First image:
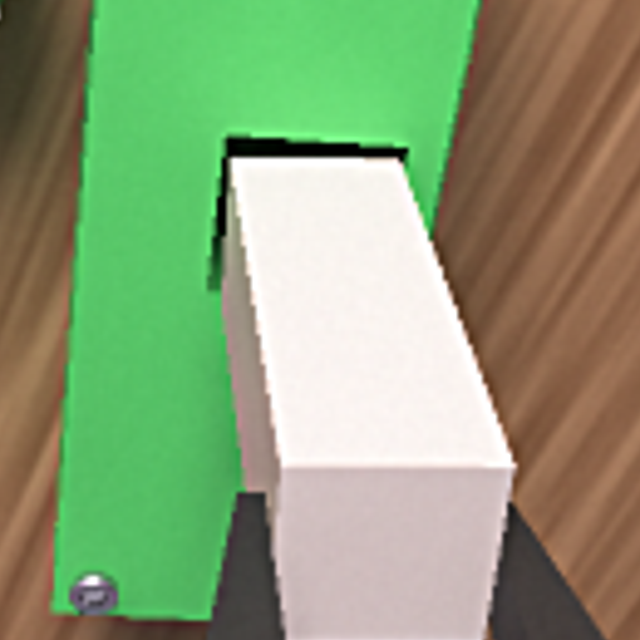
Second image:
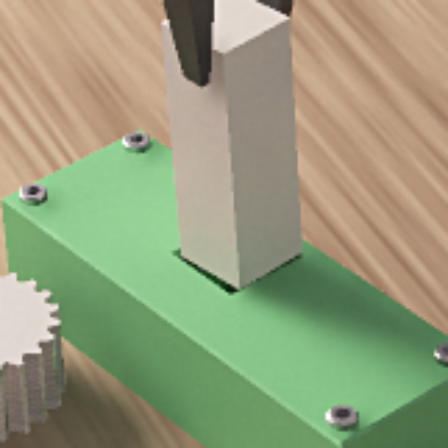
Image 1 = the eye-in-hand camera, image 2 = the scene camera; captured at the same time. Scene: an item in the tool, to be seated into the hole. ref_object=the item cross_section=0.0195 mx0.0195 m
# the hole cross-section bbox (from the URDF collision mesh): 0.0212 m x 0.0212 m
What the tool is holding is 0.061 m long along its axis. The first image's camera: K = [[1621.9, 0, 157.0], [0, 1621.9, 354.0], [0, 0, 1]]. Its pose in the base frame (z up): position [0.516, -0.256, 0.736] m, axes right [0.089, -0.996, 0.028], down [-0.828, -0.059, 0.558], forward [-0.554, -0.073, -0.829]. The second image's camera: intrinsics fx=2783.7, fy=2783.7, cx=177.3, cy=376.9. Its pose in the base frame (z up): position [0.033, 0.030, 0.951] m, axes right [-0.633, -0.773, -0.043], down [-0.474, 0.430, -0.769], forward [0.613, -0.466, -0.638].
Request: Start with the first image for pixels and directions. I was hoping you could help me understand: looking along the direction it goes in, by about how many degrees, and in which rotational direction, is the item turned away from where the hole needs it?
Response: 3.3° counterclockwise

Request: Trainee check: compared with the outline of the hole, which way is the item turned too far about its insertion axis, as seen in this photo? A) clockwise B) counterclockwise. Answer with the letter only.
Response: B

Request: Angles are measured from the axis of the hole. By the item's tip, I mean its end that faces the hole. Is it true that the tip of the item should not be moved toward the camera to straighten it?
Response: No

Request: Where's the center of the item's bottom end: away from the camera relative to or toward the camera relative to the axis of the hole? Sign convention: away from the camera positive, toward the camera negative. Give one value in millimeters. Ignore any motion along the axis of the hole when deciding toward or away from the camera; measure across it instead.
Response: 1.3

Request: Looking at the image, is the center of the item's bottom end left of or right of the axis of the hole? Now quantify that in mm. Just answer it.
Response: Right, 0.1 mm
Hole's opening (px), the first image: (304, 222)
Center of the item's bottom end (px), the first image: (307, 233)
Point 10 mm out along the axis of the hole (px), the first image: (313, 265)
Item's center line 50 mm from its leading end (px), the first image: (367, 482)
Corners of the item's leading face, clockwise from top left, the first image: (229, 156), (398, 159), (381, 306), (221, 304)
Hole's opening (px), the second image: (236, 254)
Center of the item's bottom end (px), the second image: (241, 253)
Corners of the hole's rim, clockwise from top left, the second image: (170, 252), (242, 215), (302, 256), (230, 295)
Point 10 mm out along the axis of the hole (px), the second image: (235, 218)
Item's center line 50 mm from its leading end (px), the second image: (228, 64)
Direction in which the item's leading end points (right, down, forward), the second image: [0.07, 0.79, 0.61]
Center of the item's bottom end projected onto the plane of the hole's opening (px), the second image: (241, 255)
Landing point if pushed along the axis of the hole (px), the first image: (307, 231)
